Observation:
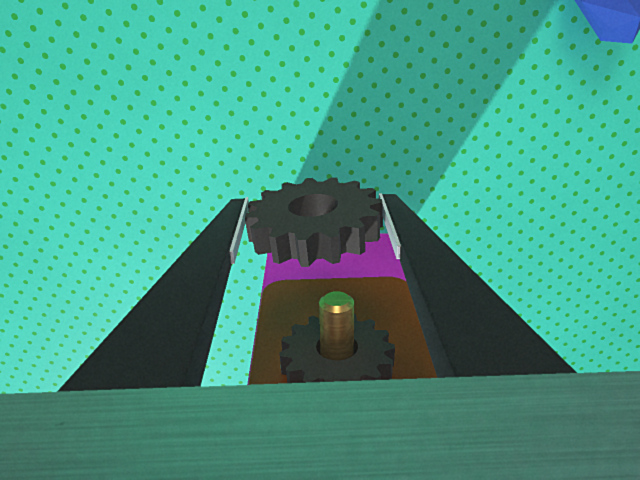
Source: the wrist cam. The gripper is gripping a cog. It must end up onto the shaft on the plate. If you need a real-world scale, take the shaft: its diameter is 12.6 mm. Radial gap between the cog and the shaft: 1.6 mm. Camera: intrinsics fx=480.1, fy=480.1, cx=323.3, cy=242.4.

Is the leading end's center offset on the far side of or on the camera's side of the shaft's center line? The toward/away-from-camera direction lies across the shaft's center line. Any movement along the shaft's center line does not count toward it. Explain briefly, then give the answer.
Leading end at (315, 229), shaft at (336, 298)
Gap along the axis ≈ 28.9 mm
Pushed straight on, it lands at (317, 303)
Its miss has a component of 4.1 px towards the camera
Scale that way ≈ 1.61 px/mm
Offset = 4.1 / 1.61 = 2.5 mm
So: Camera's side
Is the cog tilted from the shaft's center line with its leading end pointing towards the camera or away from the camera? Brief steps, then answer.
Leading end at (315, 229)
10 mm back along its center line: (312, 201)
If it were straight, that would be at (314, 200)
The difference has a component of 0.7 px towards the camera
At about 1.24 px/mm, that's 0.7 / 1.24 = 0.6 mm
Its rear end leans asin(0.6 / 10) = 3° that way, so its leading end points away from the camera
So: Away
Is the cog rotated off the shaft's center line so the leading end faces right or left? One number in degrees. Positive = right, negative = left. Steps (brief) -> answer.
Leading end at (315, 229)
10 mm back along its center line: (312, 201)
If it were straight, that would be at (314, 200)
The difference has a component of 1.9 px left
At about 3.18 px/mm, that's 1.9 / 3.18 = 0.6 mm
Its rear end leans asin(0.6 / 10) = 3° that way, so its leading end points right
So: 3
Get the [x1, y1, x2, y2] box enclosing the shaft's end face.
[323, 291, 349, 306]
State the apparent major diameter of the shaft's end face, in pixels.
26 px
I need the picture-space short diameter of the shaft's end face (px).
15 px
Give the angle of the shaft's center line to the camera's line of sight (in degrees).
56°
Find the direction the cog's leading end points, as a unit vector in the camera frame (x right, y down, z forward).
[0.08, 0.86, 0.51]
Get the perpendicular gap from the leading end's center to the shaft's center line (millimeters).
7.2 mm
